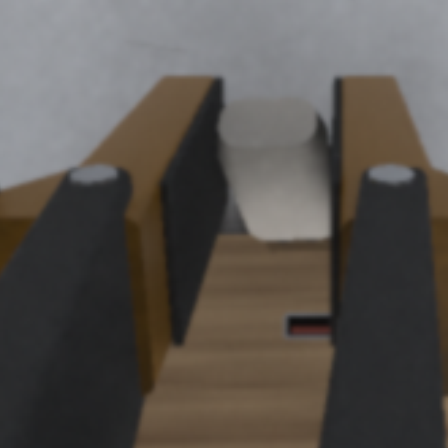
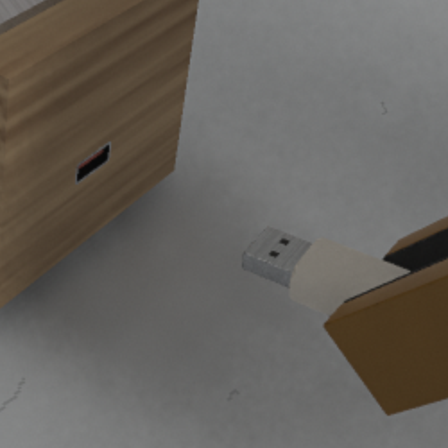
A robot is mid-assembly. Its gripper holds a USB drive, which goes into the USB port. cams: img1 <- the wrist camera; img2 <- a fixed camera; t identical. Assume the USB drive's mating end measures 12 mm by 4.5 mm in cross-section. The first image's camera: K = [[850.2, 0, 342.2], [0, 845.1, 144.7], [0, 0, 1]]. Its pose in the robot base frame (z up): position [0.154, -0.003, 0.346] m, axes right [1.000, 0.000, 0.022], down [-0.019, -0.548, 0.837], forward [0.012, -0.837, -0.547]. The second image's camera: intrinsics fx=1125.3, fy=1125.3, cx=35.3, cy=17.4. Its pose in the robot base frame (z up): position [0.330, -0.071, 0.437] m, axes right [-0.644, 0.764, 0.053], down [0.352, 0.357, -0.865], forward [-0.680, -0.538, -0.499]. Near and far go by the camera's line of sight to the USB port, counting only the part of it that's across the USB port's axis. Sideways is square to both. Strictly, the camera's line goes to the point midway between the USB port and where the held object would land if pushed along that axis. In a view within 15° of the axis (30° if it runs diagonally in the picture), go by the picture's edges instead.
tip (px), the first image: [300, 240]
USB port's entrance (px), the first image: [312, 325]
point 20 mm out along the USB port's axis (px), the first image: [309, 291]
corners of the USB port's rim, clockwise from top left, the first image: [286, 316], [338, 315], [339, 335], [286, 336]
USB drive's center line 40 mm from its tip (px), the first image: [273, 142]
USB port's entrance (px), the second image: [93, 162]
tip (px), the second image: [254, 246]
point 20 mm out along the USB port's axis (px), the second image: [161, 199]
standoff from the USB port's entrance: 44.3 mm
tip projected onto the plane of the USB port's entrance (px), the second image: [95, 161]
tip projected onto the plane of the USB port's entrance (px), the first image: [308, 325]

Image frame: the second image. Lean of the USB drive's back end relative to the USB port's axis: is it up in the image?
yes

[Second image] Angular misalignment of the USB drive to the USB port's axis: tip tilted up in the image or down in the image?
down

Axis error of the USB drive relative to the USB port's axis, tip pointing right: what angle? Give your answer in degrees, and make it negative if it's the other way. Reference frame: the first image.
4

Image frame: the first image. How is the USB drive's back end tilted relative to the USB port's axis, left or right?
left
